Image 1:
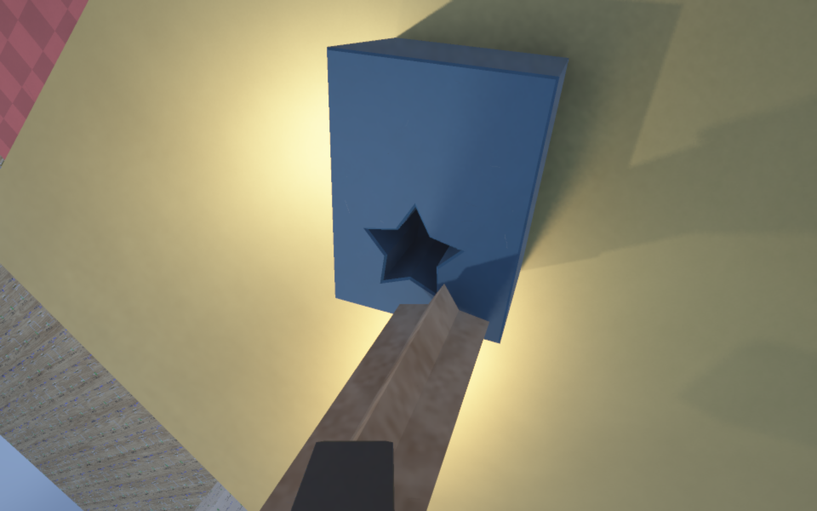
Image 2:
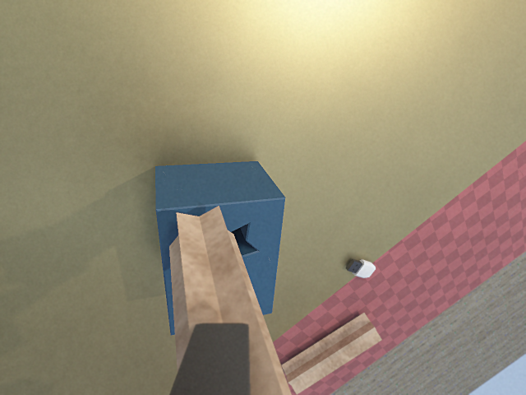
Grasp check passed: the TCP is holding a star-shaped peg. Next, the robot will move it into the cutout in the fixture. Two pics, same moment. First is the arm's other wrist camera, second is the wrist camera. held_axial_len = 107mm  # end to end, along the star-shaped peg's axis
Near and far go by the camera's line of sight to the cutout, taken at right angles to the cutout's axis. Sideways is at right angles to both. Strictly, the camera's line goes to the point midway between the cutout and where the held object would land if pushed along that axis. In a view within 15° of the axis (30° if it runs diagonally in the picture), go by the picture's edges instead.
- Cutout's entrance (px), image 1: (411, 254)
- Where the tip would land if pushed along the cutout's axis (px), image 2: (199, 222)
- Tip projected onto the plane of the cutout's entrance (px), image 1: (449, 310)
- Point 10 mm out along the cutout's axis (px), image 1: (400, 268)
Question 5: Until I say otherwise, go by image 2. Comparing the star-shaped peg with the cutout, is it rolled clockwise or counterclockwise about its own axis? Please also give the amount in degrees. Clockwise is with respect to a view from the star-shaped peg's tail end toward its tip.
Counterclockwise, 5°
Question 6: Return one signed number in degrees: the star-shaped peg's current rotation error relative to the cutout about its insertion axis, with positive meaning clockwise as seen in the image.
-5
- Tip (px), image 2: (201, 232)
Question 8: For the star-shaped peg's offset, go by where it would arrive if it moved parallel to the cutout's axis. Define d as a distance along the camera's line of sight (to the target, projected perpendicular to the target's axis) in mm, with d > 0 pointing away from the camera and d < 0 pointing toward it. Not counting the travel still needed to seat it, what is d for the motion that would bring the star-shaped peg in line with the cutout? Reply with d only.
22
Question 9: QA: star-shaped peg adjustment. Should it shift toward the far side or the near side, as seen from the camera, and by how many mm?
Far side, 22 mm
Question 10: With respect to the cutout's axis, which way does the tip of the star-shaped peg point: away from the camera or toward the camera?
Toward
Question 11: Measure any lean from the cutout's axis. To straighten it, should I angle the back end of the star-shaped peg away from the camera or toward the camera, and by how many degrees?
Toward the camera, 2 degrees
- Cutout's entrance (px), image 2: (229, 247)
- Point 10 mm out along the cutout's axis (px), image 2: (233, 259)
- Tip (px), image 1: (442, 325)
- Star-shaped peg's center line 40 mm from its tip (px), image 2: (214, 294)
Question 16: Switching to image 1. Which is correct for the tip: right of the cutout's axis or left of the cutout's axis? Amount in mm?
Right, 22 mm
